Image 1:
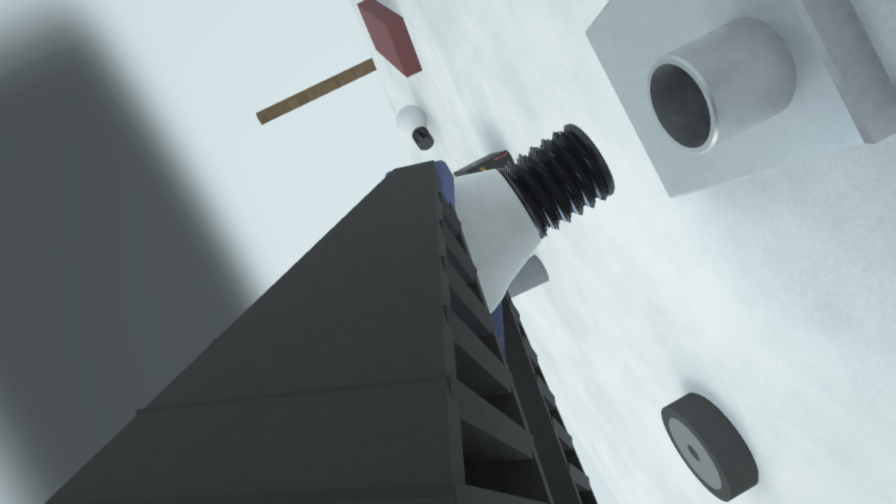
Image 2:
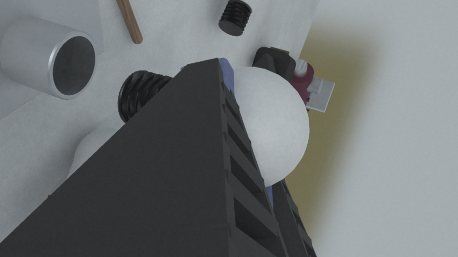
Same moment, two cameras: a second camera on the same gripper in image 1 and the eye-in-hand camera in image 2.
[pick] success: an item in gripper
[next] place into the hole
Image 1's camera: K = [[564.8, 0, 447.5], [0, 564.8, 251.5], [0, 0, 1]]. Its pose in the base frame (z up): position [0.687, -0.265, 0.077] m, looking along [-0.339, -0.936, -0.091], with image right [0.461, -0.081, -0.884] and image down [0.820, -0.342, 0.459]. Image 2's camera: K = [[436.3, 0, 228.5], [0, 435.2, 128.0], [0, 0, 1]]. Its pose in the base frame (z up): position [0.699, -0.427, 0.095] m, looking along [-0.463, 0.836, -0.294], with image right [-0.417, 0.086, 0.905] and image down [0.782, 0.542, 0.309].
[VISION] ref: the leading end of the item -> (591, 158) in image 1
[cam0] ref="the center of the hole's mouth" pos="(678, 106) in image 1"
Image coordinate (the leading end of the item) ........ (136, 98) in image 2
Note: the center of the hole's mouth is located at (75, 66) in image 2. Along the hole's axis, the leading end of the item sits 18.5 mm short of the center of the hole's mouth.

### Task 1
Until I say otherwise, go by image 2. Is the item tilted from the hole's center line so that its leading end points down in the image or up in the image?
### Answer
Down
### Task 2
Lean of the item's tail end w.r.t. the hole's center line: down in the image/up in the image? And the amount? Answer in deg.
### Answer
Up, 3 deg
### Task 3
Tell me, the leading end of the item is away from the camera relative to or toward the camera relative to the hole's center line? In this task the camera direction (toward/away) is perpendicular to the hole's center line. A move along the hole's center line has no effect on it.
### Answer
Away
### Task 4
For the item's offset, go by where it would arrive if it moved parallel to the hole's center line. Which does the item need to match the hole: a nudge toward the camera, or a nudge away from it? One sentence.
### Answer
It needs a nudge toward the camera.
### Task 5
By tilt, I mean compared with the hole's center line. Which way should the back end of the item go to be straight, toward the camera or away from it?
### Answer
Away from the camera, by 9°.
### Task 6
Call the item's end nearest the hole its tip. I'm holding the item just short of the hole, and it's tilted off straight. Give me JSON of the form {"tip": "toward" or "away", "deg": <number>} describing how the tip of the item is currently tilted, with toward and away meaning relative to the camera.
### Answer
{"tip": "away", "deg": 9}
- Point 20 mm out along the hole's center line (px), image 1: (575, 159)
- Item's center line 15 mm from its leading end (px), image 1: (512, 208)
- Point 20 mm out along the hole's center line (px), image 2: (143, 88)
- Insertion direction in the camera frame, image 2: [-0.90, -0.31, 0.29]
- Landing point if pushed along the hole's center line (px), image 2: (74, 76)
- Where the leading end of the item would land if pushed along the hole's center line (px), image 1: (689, 108)
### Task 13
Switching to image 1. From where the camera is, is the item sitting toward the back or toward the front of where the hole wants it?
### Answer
front
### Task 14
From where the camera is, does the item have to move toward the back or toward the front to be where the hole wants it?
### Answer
back
